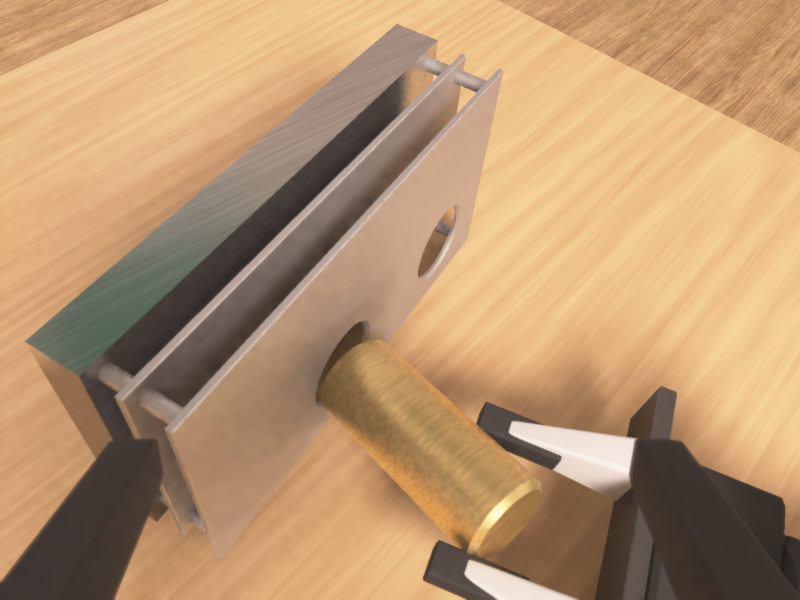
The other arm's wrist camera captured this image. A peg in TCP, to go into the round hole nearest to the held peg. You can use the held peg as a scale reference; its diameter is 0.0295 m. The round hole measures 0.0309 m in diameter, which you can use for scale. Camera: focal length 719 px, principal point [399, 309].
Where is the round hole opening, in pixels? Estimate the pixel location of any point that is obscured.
[343, 363]
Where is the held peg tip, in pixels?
[353, 372]
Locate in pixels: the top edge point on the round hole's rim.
[366, 324]
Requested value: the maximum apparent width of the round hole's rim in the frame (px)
91 px
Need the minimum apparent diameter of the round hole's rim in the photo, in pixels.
27 px
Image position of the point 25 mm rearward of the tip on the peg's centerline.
[401, 419]
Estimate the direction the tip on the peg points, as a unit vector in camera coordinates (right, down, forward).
[-0.64, -0.54, 0.54]
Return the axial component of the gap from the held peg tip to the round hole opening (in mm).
5 mm
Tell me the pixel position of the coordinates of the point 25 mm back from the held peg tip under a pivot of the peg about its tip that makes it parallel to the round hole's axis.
[417, 409]
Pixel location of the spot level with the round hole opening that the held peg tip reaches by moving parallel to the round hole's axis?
[341, 366]
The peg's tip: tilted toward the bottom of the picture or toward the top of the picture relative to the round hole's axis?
up
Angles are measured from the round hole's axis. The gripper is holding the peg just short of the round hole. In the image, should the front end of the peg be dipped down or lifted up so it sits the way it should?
down
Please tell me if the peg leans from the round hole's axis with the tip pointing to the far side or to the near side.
far side
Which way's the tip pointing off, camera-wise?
Away from the camera.
